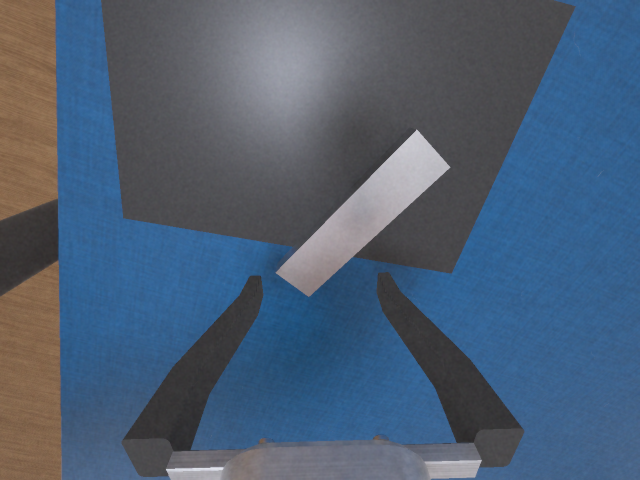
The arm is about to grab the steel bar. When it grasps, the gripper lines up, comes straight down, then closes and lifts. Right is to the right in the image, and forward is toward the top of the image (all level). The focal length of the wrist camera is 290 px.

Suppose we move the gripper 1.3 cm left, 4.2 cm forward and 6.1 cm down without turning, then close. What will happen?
A finger hits the steel bar on the way in.
